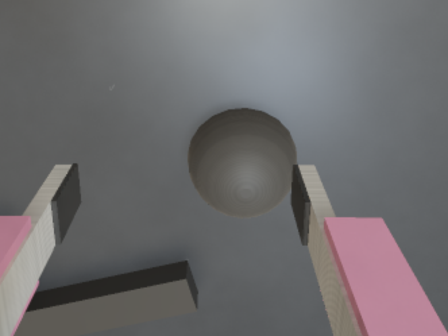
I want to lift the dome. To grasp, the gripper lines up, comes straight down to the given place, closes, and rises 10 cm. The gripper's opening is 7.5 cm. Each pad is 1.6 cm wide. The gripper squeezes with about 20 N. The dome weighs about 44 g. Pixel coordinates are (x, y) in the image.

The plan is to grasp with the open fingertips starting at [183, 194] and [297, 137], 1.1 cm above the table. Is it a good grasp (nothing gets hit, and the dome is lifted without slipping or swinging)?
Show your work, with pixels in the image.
Way in: clear.
The fingers overlap it by 2.2 cm from their tips.
Width at the pads: 6.1 cm
Once gripped, the pads press on it about 20° from head-on.
Weight: about 44 g
Center of mass: [243, 170], 0.2 cm horizontally from the middle of where it's gripped
The pads can hold that.
Answer: Yes.
